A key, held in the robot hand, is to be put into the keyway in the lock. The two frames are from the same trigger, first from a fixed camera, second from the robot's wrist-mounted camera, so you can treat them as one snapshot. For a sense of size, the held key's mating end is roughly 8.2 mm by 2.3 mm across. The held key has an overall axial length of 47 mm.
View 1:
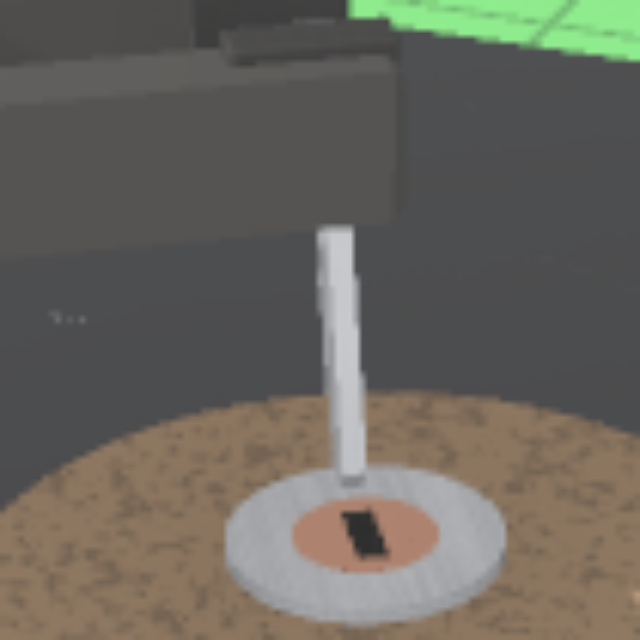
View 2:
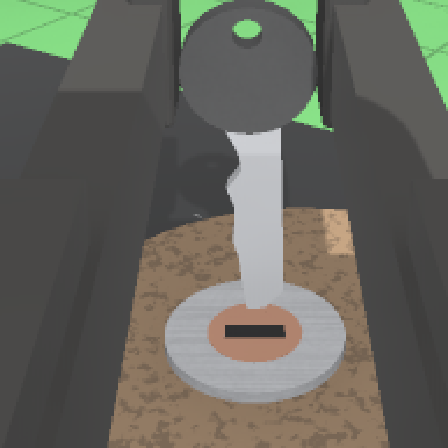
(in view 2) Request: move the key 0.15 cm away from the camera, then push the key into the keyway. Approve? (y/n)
No. Swing the key's rear end 2 deg away from the camera, pivoting on its lower end. Then make that move, and slide it straight in.

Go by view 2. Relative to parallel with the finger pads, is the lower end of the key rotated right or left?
right
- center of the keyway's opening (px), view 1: (365, 534)
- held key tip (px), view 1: (348, 481)
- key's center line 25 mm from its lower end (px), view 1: (333, 245)
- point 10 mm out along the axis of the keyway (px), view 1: (363, 443)
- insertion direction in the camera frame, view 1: [0.05, 0.88, 0.48]
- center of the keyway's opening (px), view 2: (254, 331)
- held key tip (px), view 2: (255, 303)
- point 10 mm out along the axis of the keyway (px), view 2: (254, 274)
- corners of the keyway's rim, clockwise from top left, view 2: (224, 325), (284, 324), (285, 337), (224, 338)
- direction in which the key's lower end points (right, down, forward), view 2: [0.03, 0.92, 0.39]
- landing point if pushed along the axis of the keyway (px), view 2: (255, 337)
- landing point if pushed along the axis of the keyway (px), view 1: (349, 537)
